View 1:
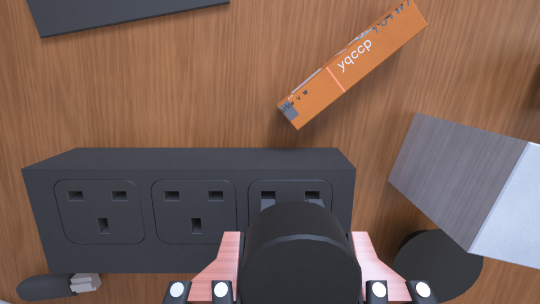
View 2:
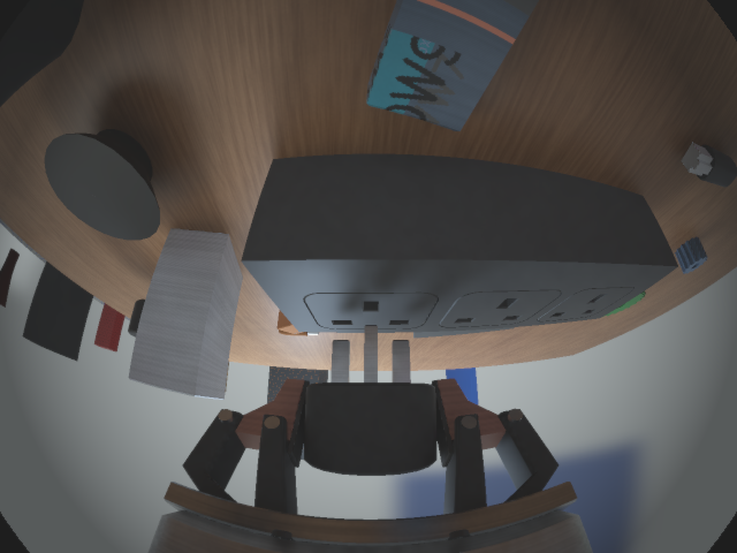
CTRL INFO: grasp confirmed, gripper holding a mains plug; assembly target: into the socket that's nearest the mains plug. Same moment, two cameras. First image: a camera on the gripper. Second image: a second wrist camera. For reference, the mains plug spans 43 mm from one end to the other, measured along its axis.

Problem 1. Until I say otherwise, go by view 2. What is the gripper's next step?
It's lined up and straight, so push it straight in.
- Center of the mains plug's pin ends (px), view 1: (290, 220)
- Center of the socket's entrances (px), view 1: (289, 213)
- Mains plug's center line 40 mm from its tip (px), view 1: (300, 282)
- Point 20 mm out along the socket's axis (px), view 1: (293, 236)
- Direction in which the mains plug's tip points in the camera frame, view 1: [0.00, -0.28, 0.96]
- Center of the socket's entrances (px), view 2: (370, 314)
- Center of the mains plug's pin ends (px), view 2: (371, 334)
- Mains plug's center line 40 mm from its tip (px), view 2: (370, 453)
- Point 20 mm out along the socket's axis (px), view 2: (371, 371)
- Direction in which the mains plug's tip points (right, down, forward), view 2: [0.01, -0.89, 0.46]
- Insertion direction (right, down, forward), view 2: [0.00, -0.89, 0.46]
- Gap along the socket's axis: 7.2 mm
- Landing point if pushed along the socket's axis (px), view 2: (370, 314)
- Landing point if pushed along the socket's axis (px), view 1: (289, 212)

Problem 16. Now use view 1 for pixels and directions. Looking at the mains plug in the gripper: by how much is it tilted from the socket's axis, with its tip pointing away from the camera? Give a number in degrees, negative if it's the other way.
0
